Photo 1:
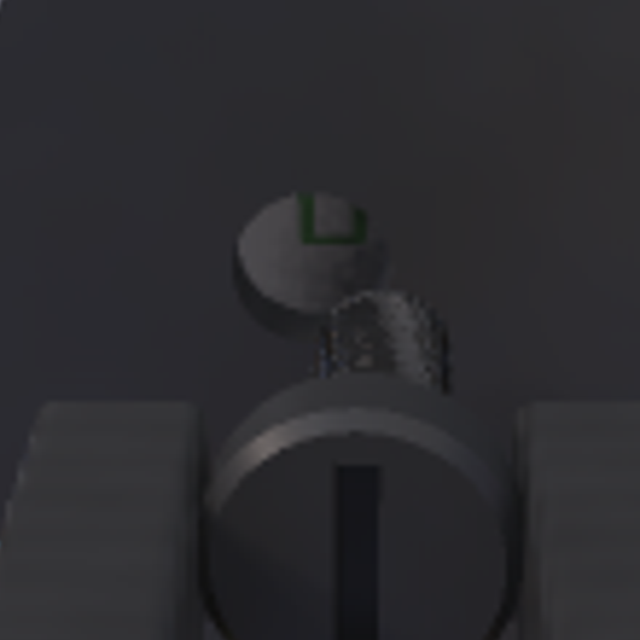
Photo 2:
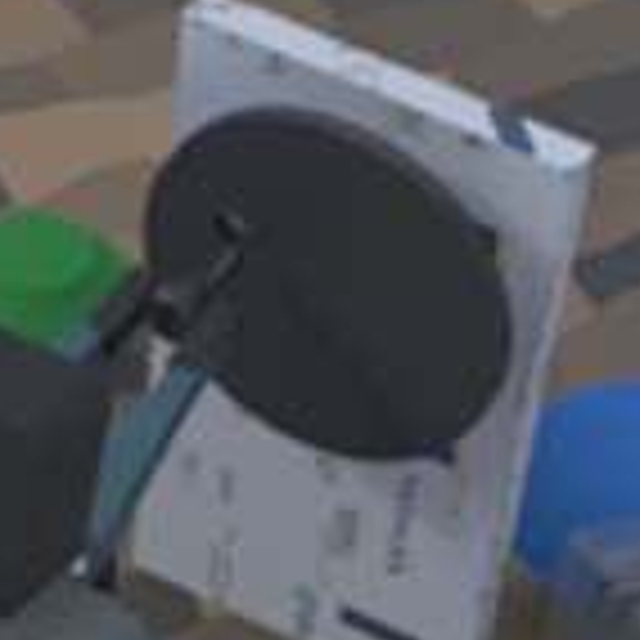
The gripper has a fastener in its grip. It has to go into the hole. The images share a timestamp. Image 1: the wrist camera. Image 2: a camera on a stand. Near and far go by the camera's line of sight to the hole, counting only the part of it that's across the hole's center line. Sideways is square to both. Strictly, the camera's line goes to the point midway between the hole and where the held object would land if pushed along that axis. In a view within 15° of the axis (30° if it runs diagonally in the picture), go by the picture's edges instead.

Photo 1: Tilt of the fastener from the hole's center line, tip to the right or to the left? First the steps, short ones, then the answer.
Tip at [384, 351]
20 mm back along its center line: [360, 546]
If it were straight, that would be at [390, 555]
The difference has a component of 30.2 px to the left
At about 28.66 px/mm, that's 30.2 / 28.66 = 1.1 mm
Its back end leans asin(1.1 / 20) = 3° that way, so its tip points to the right
Answer: right

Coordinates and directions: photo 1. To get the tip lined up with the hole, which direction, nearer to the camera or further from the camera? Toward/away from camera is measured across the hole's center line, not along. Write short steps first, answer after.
Photo 1: tip at [384, 351], hole at [312, 269]
Photo 2: tip at [230, 259], hole at [231, 229]
Let g be the gap along the axis, d the offset away from photo 1's camera, and s the offset to the right in photo 1
s ≈ 3.3 mm
In photo 1 it looks 3.3 mm out along the axis: 0.33 g + 0.94 d - 0.05 s = 3.3
In photo 2 it looks 4.3 mm out along the axis: 0.73 g + 0.62 d - 0.29 s = 4.3
Solving: g = 5.8 mm, d = 1.6 mm
Answer: nearer

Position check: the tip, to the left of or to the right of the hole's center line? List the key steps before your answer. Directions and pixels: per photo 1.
Tip at [384, 351], hole at [312, 269]
Gap along the axis ≈ 5.7 mm
Pushed straight in, it lands at [383, 306]
Its miss has a component of 71.8 px to the right
Scale that way ≈ 22.05 px/mm
Offset = 71.8 / 22.05 = 3.3 mm
Answer: right

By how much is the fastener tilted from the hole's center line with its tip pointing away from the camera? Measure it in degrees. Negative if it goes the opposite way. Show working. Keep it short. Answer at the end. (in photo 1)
Tip at [384, 351]
20 mm back along its center line: [360, 546]
If it were straight, that would be at [390, 555]
The difference has a component of 8.0 px nearer to the camera
At about 25.56 px/mm, that's 8.0 / 25.56 = 0.3 mm
Its back end leans asin(0.3 / 20) = 1° that way, so its tip points further from the camera
Answer: 1
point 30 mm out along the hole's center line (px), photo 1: [294, 563]
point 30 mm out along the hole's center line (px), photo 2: [150, 319]
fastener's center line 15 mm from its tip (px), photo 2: [186, 301]
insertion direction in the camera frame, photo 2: [0.52, -0.67, 0.52]
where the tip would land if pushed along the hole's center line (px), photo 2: [245, 242]
